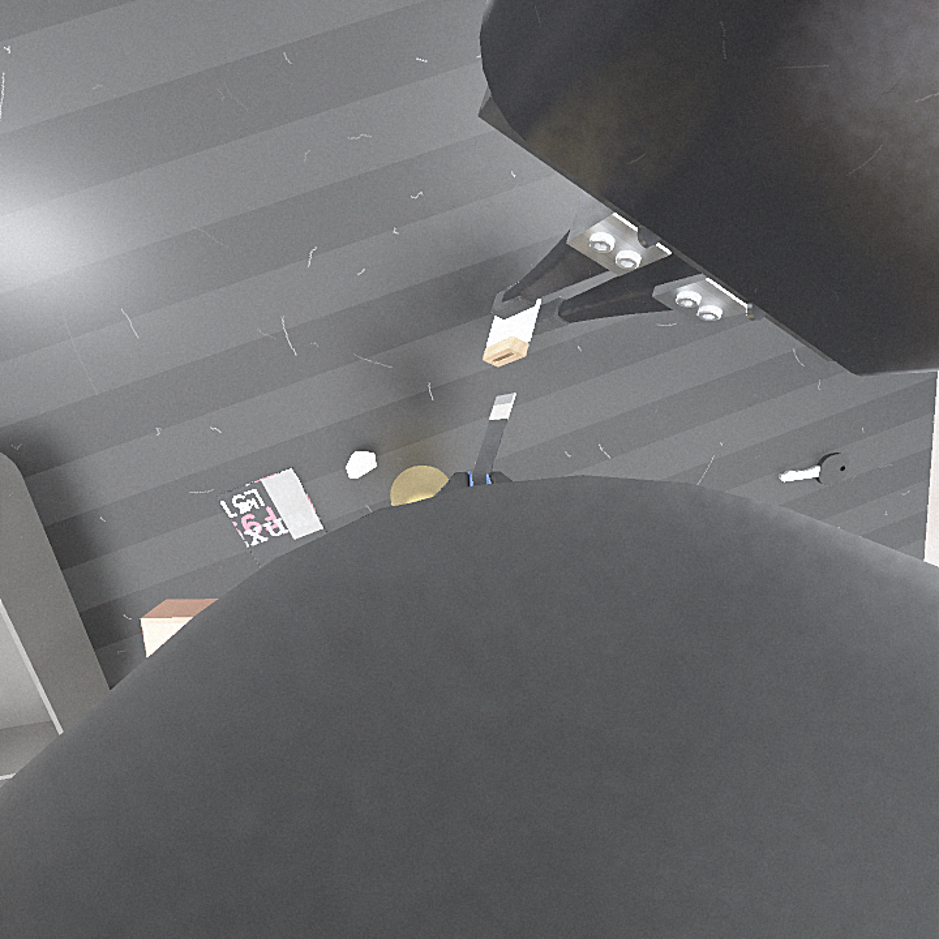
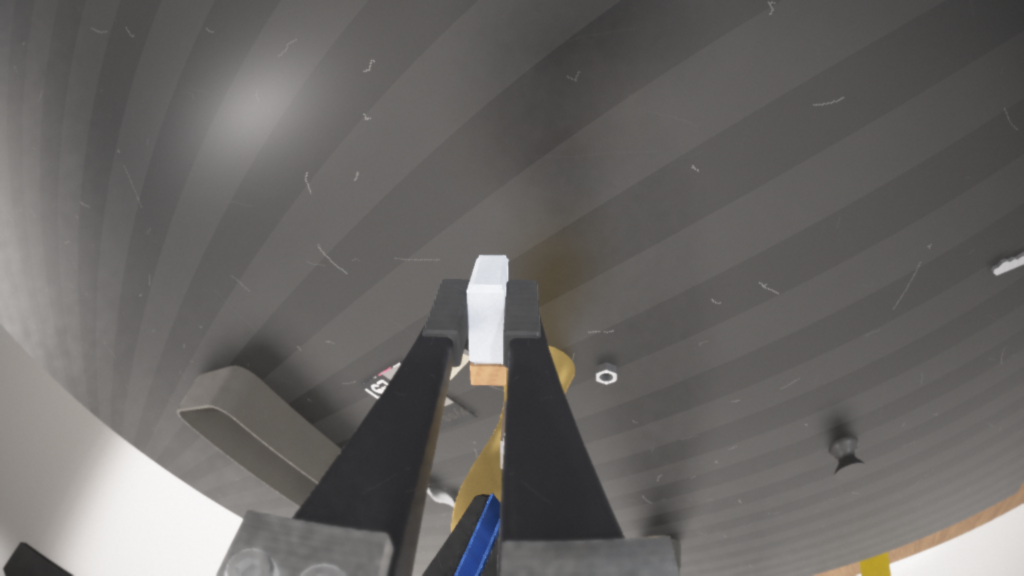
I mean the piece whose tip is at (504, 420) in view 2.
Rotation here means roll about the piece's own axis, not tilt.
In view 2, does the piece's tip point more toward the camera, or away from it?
toward
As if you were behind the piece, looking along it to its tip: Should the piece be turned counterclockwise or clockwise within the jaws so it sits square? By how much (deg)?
counterclockwise, 21.1 degrees
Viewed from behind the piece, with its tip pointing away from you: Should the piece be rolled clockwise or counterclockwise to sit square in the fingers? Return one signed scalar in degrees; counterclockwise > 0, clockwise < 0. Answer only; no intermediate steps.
21.1
